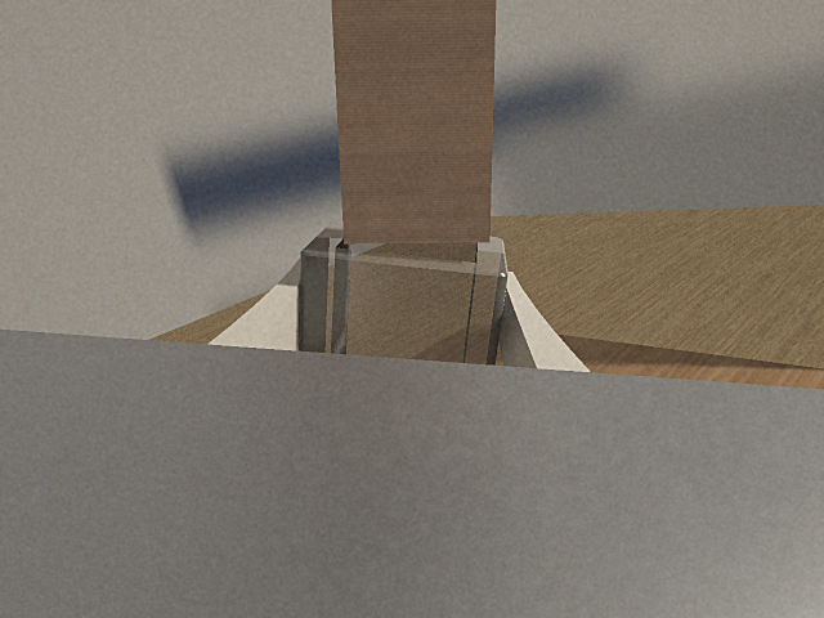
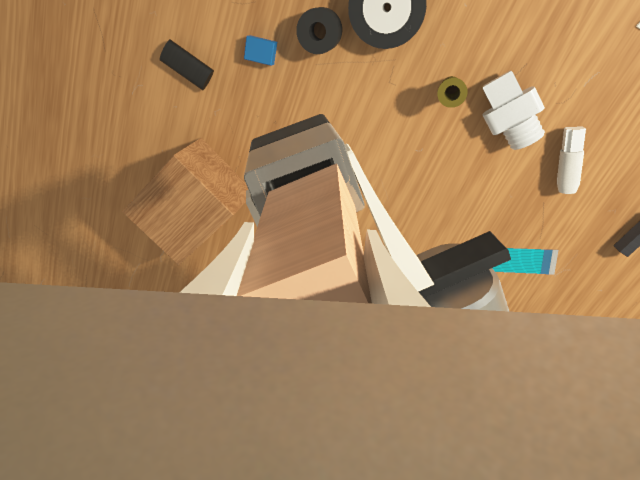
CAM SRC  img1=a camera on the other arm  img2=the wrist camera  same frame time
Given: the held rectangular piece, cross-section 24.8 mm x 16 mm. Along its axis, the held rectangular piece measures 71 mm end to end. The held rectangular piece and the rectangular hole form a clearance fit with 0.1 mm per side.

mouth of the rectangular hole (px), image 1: (410, 244)
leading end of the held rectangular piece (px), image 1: (417, 232)
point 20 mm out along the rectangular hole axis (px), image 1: (419, 133)
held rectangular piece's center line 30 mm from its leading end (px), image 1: (415, 55)
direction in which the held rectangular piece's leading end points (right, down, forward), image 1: [0.01, 0.94, 0.33]
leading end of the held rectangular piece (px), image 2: (312, 198)
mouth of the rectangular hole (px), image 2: (305, 192)
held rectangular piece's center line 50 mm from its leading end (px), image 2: (308, 264)
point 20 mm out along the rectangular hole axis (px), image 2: (309, 210)
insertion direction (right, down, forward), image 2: [-0.10, -0.36, 0.93]
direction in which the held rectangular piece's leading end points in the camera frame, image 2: [0.00, -0.39, 0.92]
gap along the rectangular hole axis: 3 mm
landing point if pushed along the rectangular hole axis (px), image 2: (311, 196)
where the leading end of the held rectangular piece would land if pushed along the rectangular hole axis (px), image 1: (416, 247)
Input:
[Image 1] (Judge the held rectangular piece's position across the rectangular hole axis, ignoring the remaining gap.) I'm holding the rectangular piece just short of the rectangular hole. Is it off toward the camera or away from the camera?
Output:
It's off toward the camera.
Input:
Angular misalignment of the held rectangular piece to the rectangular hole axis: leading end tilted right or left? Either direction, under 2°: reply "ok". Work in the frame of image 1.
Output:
right
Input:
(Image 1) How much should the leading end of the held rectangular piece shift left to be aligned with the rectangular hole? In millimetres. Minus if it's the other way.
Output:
+1
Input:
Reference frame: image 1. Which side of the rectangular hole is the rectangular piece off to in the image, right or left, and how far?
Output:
Right, 1 mm
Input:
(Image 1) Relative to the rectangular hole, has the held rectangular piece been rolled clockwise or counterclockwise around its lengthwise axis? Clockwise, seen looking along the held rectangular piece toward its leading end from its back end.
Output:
counterclockwise
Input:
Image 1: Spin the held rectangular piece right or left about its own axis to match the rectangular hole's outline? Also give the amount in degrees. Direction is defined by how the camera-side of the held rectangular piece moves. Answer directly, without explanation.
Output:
left, 4°
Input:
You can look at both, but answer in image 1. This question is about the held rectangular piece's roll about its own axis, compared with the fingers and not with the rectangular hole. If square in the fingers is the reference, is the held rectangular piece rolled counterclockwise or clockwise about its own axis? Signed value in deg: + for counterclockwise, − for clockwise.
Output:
+27
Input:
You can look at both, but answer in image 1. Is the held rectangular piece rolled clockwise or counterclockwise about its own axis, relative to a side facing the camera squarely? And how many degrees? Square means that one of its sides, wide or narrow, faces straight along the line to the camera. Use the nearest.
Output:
clockwise, 1°
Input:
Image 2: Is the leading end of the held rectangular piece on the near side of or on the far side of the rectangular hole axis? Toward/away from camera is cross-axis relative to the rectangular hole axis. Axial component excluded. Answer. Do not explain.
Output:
far side
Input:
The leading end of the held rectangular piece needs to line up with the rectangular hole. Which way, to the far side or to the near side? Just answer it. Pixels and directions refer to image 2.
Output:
near side
